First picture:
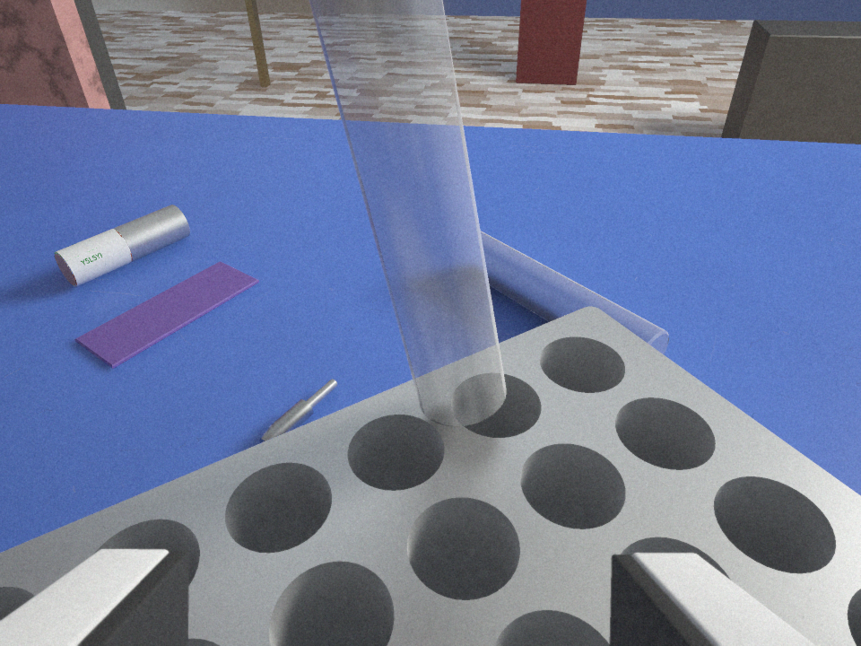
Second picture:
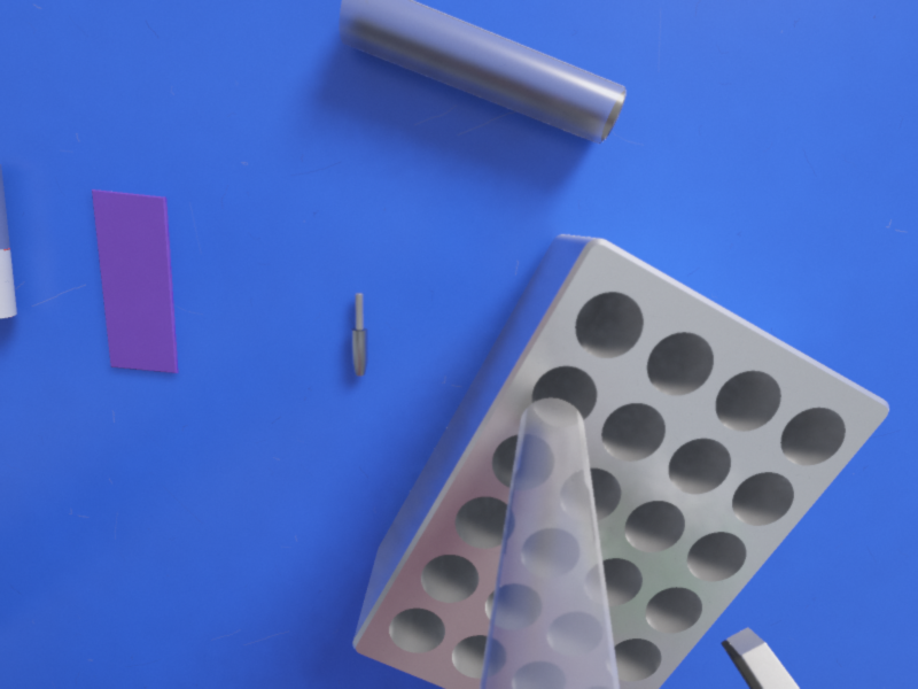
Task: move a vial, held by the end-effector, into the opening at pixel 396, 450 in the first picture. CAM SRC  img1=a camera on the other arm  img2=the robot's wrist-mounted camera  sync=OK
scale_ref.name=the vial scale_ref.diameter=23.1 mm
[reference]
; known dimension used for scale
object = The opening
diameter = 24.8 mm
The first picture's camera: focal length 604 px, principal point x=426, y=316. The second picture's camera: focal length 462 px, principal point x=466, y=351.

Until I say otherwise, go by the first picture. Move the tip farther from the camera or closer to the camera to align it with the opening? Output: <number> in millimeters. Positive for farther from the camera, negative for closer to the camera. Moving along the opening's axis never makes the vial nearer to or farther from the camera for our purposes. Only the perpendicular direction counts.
-11.2

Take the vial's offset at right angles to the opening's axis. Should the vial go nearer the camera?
Yes
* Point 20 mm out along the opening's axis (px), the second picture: x=530, y=490
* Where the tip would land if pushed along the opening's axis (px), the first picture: x=462, y=415
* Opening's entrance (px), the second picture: x=523, y=462

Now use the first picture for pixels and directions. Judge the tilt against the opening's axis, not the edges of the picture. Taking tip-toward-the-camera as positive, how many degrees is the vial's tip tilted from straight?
3.6 degrees
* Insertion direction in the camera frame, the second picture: [0.00, -0.27, 0.96]
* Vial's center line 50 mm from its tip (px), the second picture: x=550, y=509
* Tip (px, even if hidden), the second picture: x=551, y=425
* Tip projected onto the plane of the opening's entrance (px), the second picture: x=548, y=418
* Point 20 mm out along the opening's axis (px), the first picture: x=391, y=394
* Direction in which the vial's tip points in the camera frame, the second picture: [0.18, -0.30, 0.94]

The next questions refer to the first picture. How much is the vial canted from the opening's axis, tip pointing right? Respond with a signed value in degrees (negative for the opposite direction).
9.9

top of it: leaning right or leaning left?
left
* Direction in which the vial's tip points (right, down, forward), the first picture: [0.20, 0.81, 0.55]

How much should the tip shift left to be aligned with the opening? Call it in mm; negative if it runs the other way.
17.8
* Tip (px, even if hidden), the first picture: x=463, y=397

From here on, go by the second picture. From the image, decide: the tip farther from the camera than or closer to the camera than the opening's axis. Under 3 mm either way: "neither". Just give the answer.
Closer

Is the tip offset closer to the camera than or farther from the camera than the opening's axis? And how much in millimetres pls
Closer, 15.1 mm
